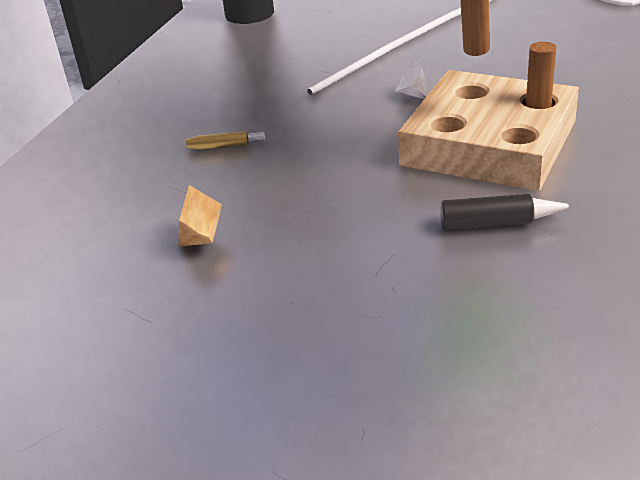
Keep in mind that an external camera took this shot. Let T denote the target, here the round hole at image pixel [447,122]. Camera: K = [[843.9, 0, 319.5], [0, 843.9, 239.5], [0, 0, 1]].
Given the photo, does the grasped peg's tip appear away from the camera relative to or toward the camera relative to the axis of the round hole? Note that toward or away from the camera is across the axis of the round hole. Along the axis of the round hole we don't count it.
Away
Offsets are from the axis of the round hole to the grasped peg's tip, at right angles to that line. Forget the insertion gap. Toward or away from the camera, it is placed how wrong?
Too far away from the camera
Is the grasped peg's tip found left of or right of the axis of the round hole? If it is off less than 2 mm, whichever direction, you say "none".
Right
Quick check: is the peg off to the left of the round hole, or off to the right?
It's off to the right.
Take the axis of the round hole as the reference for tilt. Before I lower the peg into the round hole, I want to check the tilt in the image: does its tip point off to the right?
Yes
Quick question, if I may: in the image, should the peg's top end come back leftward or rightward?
It should come back 3.5° rightward.
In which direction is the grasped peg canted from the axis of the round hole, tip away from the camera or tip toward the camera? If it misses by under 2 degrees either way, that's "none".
Away
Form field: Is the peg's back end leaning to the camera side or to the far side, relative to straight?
The back end leans 11.4° to the camera side.
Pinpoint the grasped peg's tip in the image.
(476, 47)
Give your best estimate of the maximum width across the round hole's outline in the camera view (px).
34 px
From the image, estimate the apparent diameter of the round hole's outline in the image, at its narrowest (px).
16 px
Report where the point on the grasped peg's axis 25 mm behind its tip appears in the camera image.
(474, 8)
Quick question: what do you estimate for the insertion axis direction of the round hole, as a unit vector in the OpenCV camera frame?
[0.09, 0.80, 0.60]
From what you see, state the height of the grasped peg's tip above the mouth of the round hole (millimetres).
38 mm
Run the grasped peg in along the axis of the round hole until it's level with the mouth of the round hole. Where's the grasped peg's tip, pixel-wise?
(475, 109)
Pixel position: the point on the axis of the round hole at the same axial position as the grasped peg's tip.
(447, 60)
